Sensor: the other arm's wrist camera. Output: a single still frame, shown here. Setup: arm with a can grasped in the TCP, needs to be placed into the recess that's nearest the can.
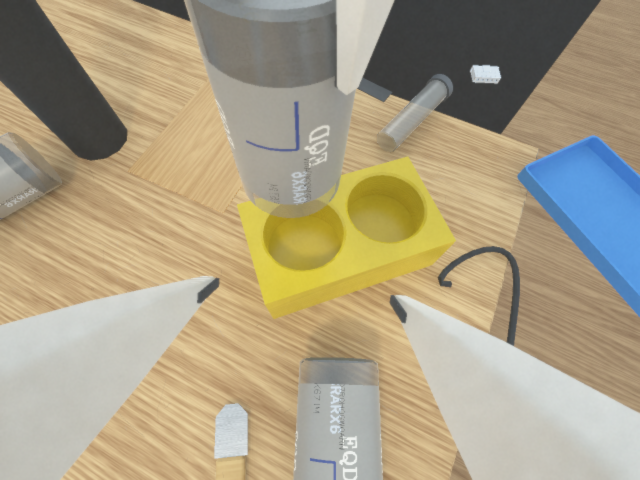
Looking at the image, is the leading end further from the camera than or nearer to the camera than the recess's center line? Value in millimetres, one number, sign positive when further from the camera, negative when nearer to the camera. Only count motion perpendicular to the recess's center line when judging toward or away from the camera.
3
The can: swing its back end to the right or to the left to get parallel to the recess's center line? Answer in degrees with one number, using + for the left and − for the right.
1
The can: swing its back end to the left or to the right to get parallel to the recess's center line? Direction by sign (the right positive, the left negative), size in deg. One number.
-1
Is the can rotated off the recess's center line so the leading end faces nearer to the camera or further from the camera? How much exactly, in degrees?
0 degrees
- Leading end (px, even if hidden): [291, 176]
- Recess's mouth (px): [303, 231]
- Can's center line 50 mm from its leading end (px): [287, 115]
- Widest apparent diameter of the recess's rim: 81 px
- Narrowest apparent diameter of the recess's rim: 72 px
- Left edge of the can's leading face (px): [245, 179]
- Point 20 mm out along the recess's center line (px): [302, 219]
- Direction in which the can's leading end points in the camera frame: [-0.04, 0.41, 0.91]
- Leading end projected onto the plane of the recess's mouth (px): [296, 227]
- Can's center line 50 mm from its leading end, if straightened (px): [285, 115]
